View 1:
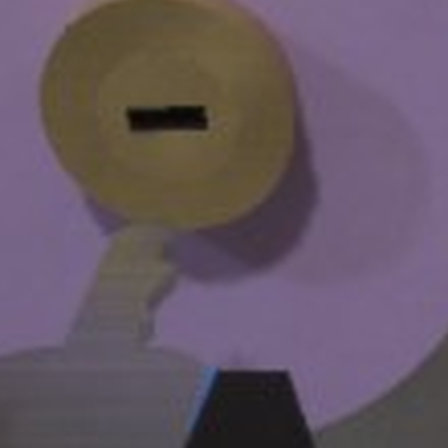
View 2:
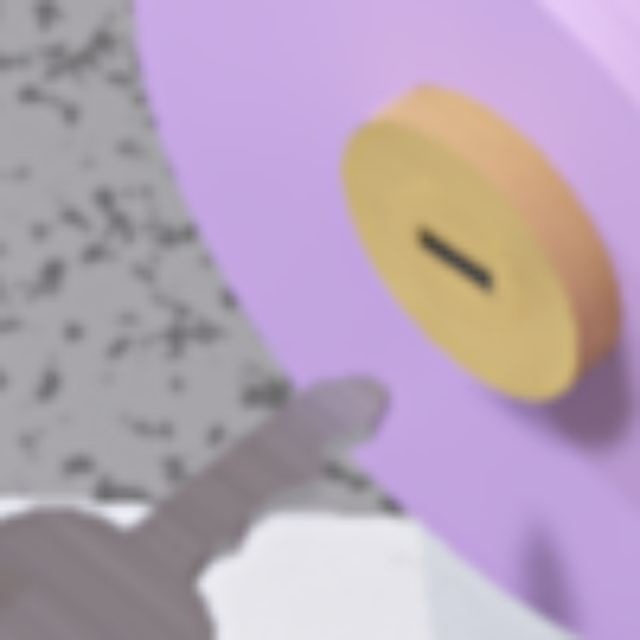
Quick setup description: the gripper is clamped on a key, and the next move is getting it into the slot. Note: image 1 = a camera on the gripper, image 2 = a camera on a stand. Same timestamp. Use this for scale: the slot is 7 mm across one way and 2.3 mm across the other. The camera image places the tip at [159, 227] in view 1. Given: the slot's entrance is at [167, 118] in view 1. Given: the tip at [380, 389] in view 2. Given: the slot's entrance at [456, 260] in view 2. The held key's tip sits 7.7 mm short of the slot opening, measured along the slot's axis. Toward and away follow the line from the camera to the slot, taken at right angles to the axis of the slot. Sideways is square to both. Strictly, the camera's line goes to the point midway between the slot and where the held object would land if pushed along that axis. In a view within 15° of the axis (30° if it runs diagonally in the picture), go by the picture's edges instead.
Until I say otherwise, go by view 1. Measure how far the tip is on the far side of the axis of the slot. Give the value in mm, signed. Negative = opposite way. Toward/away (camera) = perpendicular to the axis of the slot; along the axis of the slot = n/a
6.0
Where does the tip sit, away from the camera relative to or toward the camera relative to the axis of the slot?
Away
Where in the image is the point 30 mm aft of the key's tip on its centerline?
[73, 436]
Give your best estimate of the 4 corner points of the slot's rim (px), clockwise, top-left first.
[125, 108], [204, 105], [208, 129], [130, 132]
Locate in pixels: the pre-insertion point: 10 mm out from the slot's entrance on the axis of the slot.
[144, 169]
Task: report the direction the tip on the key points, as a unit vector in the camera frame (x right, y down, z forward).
[0.00, -0.57, 0.82]
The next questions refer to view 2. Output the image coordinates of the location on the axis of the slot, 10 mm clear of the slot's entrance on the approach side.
[352, 343]
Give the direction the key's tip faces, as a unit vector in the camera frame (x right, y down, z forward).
[0.73, -0.48, 0.49]
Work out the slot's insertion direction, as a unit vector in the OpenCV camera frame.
[0.72, -0.48, 0.49]
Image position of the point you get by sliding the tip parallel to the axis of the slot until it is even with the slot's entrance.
[460, 325]
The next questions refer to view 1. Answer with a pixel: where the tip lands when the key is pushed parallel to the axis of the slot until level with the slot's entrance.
[175, 186]
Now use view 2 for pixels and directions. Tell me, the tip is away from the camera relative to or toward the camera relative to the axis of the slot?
Away
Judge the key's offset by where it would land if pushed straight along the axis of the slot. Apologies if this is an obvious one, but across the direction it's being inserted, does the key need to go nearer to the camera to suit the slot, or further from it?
nearer
